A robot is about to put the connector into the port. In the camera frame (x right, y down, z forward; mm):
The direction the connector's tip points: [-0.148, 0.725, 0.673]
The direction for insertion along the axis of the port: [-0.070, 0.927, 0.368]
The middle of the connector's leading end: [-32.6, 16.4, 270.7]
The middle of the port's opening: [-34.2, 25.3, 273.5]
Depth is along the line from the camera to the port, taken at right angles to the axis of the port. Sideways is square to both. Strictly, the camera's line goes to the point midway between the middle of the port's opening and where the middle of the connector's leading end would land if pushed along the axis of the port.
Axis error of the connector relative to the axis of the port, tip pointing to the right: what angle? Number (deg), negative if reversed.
-3
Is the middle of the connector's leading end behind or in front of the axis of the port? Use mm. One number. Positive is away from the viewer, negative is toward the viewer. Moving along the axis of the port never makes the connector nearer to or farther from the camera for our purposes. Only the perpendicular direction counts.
+1
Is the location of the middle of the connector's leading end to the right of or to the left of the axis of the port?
Right
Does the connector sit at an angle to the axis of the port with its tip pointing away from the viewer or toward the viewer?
Away
